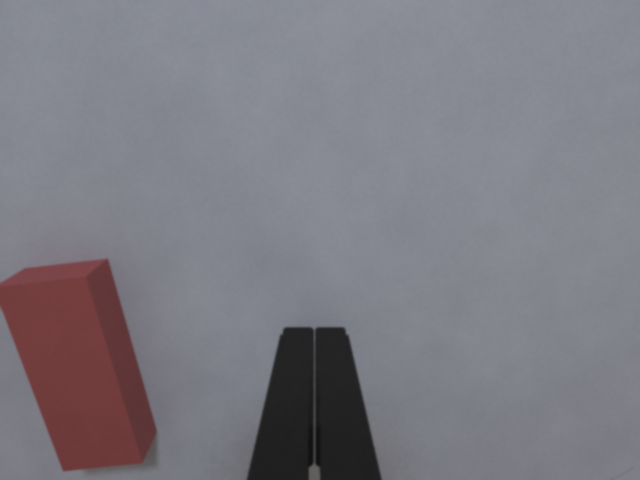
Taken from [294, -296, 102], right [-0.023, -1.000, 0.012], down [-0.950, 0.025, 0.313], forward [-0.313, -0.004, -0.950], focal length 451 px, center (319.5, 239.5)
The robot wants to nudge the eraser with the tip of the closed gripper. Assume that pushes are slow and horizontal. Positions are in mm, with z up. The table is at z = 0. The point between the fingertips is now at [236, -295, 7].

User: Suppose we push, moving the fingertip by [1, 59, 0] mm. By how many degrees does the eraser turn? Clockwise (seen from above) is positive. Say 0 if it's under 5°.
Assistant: -27

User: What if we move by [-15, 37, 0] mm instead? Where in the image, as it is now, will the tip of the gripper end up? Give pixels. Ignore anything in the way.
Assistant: [169, 401]

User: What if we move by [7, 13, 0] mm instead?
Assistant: [259, 318]

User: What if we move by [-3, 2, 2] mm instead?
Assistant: [305, 361]
